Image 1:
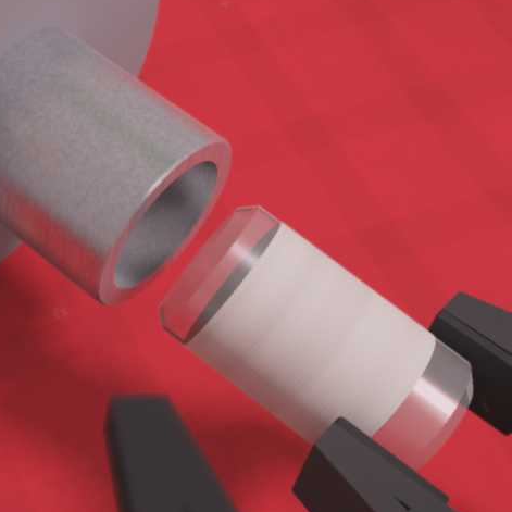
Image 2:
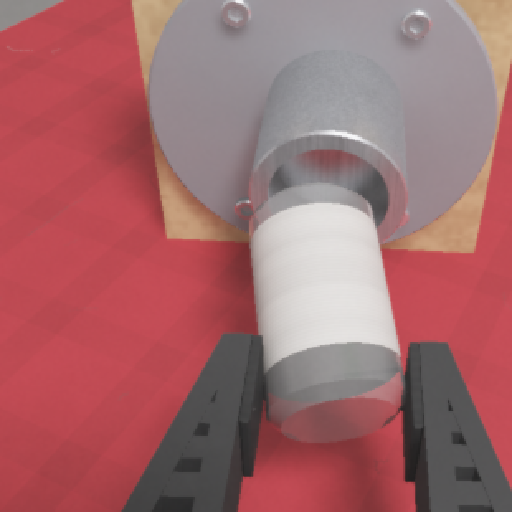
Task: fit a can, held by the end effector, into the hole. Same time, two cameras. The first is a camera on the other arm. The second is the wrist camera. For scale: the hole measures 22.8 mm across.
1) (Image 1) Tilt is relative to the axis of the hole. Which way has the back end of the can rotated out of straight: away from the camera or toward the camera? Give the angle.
Away from the camera, 19°

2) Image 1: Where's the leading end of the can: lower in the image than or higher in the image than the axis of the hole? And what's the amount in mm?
lower, 1.0 mm

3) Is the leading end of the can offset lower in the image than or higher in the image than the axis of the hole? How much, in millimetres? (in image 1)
lower, 1.0 mm

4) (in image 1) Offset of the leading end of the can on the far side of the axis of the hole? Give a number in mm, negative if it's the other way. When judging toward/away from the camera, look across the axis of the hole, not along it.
-3.8

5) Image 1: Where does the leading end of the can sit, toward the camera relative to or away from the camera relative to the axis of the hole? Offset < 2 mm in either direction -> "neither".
toward

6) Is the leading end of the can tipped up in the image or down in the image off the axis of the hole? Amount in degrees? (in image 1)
0 deg
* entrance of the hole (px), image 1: (166, 226)
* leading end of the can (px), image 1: (197, 258)
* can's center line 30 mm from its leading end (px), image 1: (374, 392)
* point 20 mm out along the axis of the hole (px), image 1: (278, 309)
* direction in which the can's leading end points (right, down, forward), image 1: [-0.78, -0.61, 0.12]
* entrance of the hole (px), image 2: (328, 200)
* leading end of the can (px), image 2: (310, 213)
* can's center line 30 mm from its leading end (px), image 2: (332, 368)
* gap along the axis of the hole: 7.6 mm
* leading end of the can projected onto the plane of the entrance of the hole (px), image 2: (312, 188)
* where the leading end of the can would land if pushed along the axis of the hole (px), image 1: (155, 226)

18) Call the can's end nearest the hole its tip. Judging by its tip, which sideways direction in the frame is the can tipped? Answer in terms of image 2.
Left

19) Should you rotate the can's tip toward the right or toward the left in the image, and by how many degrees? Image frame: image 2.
Toward the right, 11°
